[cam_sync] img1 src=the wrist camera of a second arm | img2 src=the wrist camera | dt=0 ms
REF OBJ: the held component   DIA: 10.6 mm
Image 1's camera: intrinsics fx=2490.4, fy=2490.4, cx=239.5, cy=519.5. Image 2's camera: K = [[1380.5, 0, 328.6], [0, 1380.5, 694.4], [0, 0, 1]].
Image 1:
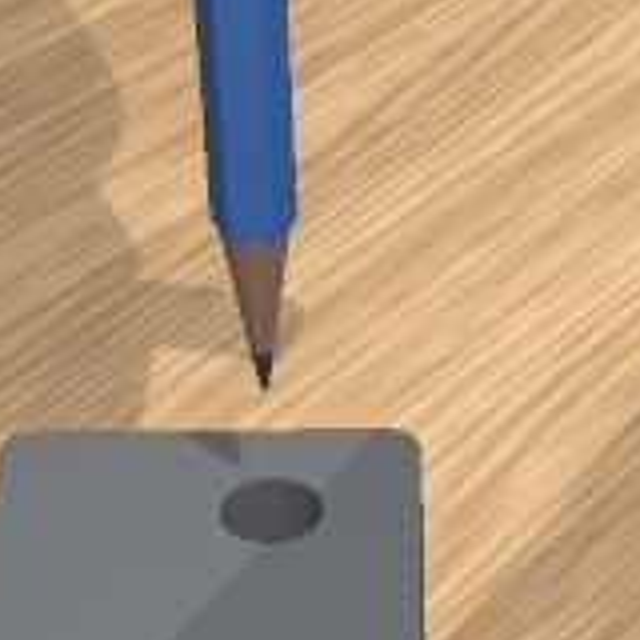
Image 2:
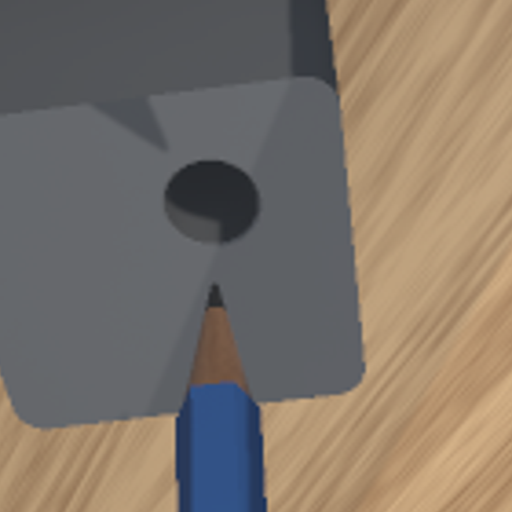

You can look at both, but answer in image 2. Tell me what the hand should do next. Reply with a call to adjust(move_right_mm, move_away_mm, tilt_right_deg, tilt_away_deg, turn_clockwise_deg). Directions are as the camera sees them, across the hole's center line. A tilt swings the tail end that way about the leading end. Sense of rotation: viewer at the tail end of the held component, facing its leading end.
adjust(-0.2, 0.4, 0, 0, 0)

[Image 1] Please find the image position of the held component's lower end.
[264, 387]

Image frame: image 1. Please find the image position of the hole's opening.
[270, 508]

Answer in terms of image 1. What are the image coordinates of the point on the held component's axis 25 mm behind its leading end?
[254, 219]

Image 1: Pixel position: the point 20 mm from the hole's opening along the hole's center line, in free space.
[262, 385]

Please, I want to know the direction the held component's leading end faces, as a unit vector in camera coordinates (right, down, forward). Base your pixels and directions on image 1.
[0.06, 0.78, 0.63]

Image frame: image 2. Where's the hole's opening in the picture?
[211, 204]

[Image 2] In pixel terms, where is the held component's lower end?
[214, 286]

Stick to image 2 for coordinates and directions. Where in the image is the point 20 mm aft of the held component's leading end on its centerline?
[217, 386]

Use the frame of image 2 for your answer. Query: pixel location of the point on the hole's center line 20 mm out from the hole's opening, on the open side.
[213, 292]

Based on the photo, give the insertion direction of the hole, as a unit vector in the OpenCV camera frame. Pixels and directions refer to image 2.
[-0.07, -0.80, 0.59]

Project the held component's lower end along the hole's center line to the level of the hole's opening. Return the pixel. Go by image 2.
[212, 202]

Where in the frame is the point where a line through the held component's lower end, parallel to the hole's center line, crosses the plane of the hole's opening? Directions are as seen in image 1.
[272, 506]

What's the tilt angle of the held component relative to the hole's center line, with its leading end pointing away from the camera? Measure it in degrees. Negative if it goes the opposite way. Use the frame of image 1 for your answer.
0
